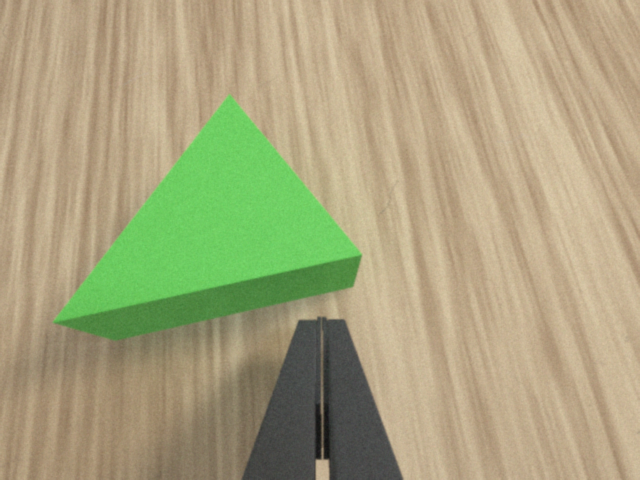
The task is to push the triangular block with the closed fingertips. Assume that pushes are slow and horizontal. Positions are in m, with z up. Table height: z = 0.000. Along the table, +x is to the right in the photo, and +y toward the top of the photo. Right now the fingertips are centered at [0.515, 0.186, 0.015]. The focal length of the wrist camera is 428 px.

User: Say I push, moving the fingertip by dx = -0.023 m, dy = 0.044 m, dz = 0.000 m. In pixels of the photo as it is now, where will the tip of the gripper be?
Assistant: [250, 198]

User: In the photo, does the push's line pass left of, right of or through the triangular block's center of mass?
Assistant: Right of it

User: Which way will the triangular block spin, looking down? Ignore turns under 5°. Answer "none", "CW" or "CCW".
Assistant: CCW
